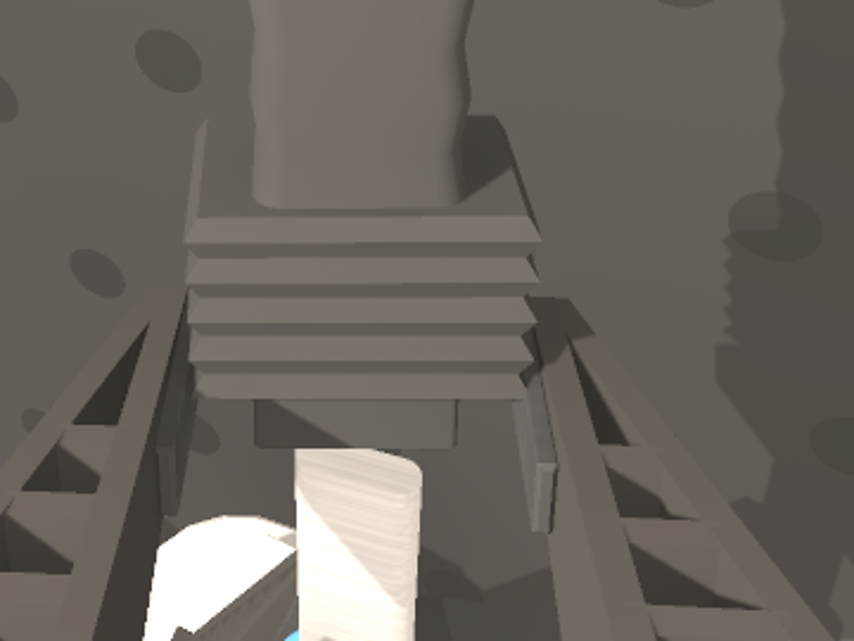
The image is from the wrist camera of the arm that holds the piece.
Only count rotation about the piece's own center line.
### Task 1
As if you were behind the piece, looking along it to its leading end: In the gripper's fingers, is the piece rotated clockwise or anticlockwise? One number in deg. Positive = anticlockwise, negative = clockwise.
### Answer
3

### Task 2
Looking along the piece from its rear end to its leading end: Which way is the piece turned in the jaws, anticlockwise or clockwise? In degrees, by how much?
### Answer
Anticlockwise, 3°

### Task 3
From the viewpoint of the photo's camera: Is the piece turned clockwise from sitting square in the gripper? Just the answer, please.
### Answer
No
